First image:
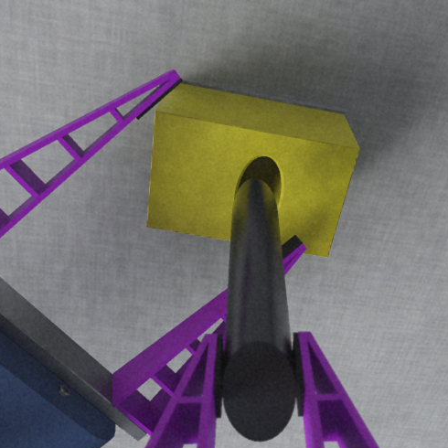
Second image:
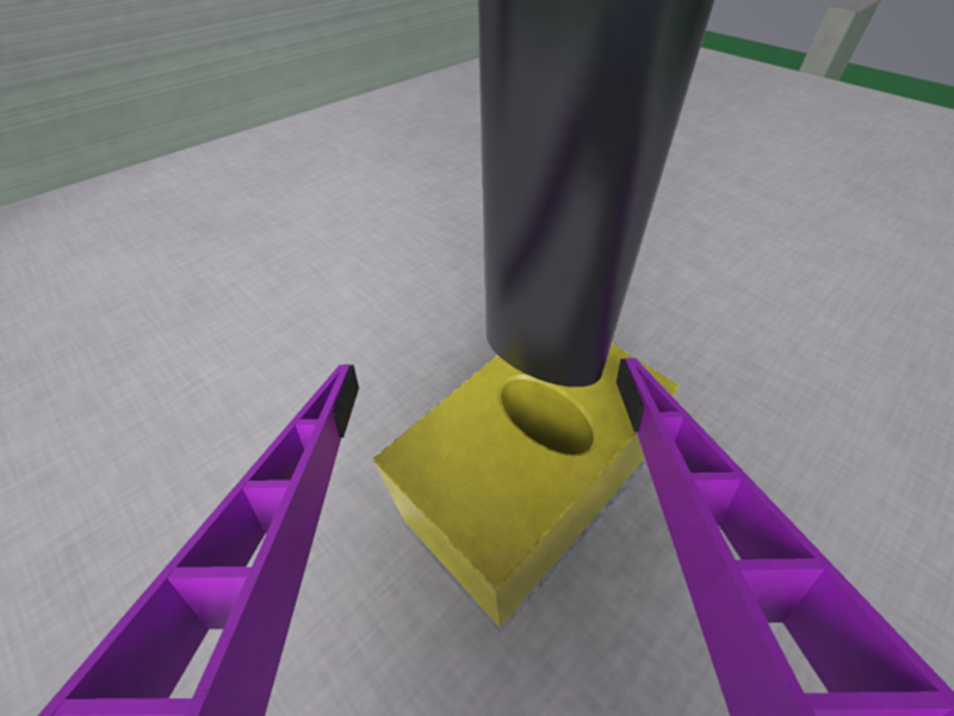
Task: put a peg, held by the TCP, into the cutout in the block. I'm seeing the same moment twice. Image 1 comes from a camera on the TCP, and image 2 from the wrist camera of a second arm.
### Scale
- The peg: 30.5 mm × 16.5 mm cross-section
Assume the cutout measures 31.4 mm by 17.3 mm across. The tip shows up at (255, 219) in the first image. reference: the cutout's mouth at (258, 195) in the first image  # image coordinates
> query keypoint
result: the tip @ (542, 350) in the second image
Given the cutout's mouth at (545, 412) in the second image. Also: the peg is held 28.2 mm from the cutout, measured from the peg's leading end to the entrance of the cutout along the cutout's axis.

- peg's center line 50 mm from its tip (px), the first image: (256, 296)
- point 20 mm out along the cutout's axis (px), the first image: (258, 216)
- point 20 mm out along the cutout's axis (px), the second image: (550, 371)
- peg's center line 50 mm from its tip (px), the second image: (566, 148)
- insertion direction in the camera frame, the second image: [0.06, 0.61, 0.79]
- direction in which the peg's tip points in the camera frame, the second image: [0.03, 0.62, 0.78]
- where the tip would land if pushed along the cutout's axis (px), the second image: (537, 412)
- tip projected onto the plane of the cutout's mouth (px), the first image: (256, 190)

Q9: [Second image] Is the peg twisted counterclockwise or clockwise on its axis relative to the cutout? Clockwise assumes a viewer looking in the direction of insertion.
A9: counterclockwise

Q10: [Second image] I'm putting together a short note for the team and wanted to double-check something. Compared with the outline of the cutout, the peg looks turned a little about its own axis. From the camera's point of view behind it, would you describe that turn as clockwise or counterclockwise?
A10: Counterclockwise

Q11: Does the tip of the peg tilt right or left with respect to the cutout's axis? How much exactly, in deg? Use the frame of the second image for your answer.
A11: left, 2°

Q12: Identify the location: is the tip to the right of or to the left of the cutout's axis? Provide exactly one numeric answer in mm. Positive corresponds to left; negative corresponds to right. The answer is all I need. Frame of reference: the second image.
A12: +2

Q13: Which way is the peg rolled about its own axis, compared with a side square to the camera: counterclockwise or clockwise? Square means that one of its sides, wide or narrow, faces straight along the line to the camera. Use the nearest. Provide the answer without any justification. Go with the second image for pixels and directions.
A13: clockwise

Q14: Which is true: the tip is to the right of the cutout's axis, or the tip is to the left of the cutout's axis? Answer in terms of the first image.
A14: left

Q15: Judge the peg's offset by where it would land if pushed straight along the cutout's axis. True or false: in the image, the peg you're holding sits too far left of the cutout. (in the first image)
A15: True

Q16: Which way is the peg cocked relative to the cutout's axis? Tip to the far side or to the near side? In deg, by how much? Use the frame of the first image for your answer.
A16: near side, 1°

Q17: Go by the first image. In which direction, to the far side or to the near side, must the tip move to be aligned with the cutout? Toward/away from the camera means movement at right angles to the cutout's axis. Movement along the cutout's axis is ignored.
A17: far side

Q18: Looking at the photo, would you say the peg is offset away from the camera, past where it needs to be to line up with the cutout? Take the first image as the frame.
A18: No
